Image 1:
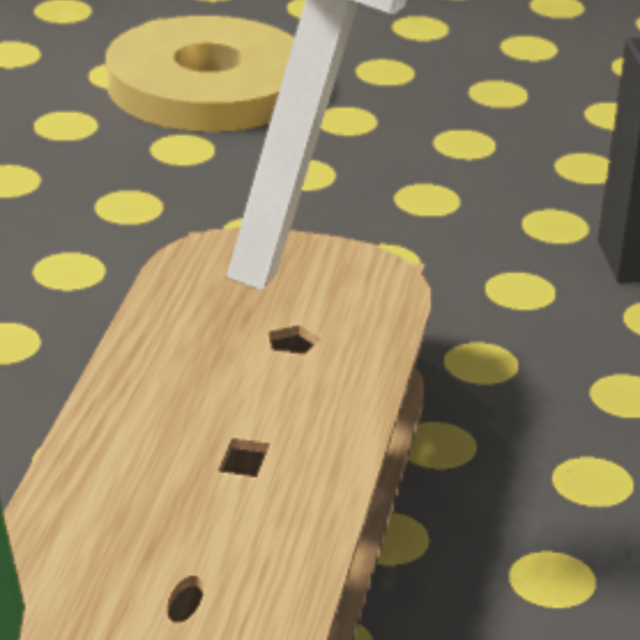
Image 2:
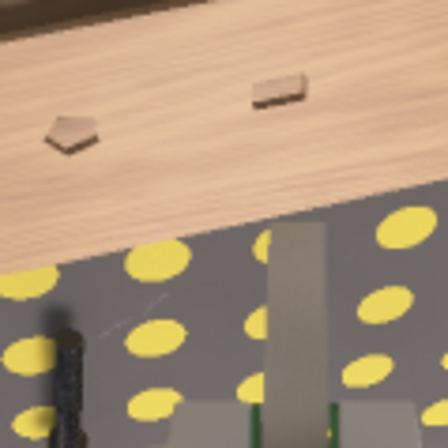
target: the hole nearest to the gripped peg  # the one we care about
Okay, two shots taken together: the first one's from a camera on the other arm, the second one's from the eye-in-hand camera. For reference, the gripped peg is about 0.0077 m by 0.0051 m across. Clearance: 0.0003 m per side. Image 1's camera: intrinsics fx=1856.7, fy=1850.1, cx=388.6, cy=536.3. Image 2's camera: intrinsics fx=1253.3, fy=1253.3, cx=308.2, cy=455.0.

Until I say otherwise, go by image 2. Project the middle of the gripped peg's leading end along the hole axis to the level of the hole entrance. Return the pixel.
(252, 98)
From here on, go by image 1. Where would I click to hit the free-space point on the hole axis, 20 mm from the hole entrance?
(244, 336)
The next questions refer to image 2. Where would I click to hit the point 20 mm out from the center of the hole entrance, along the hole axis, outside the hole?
(314, 192)
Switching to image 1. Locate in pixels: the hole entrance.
(244, 457)
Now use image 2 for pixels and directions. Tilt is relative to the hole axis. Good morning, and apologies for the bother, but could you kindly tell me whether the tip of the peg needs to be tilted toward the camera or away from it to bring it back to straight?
Toward
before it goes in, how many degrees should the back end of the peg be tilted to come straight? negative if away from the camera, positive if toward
-15°
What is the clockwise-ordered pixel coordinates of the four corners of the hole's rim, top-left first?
(251, 83), (305, 72), (306, 100), (253, 111)
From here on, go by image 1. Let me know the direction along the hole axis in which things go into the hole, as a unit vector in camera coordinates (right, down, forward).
[-0.05, 0.78, 0.63]
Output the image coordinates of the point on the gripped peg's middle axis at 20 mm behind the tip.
(293, 135)
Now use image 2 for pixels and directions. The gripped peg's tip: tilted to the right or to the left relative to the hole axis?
right
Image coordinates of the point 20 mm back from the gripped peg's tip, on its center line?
(296, 333)
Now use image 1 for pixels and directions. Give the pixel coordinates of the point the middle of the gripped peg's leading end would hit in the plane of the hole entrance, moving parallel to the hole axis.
(249, 440)
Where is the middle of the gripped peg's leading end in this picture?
(250, 278)
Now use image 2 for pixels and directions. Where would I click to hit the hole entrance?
(279, 91)
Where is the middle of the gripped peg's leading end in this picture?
(297, 233)
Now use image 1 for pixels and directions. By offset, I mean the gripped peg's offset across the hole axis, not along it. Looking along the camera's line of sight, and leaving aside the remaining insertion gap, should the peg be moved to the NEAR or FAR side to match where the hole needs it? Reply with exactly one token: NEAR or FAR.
NEAR
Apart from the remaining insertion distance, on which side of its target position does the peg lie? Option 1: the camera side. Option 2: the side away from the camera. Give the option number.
2
